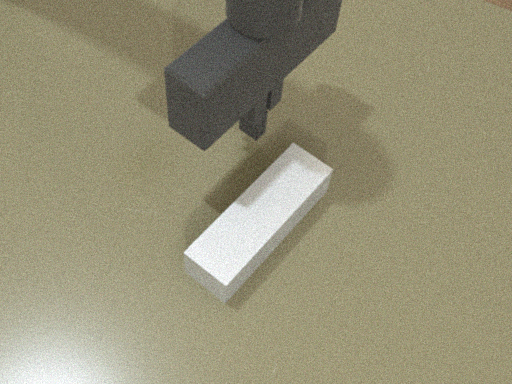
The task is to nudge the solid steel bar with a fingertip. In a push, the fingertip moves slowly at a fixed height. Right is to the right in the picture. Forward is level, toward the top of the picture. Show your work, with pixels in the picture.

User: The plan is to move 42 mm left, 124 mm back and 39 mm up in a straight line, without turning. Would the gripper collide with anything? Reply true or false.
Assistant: Path of the gripper's tip: (252, 130) to (192, 240)
Height above the table: 12 mm to 51 mm
Nothing is in the way.
Answer: false
